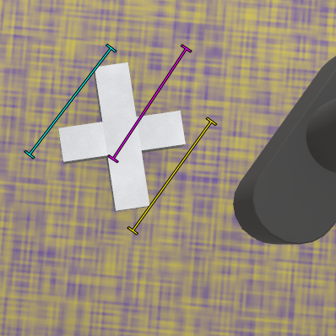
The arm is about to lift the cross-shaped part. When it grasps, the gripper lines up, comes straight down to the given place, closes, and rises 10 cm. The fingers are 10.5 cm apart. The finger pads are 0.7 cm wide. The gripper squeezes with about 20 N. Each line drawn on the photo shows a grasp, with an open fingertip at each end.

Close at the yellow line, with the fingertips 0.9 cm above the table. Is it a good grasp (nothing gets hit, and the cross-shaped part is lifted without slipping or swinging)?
No
